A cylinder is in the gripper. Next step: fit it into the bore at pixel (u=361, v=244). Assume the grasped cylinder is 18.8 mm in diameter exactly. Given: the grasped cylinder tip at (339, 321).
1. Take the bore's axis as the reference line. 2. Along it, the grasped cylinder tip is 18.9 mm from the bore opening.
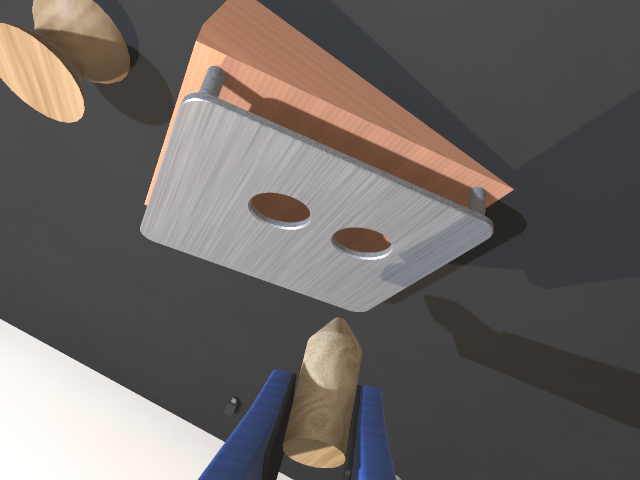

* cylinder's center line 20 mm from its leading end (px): (330, 370)
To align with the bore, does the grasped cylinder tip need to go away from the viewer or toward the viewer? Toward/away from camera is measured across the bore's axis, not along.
toward
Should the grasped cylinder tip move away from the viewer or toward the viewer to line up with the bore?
toward
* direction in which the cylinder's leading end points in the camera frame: [0.19, -0.70, 0.69]
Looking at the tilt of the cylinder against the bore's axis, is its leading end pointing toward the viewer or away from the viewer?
away
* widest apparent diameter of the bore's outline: 59 px
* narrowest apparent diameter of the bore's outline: 29 px
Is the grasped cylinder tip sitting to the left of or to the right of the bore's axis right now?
left
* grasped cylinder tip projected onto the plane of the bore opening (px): (348, 274)
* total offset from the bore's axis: 24 mm
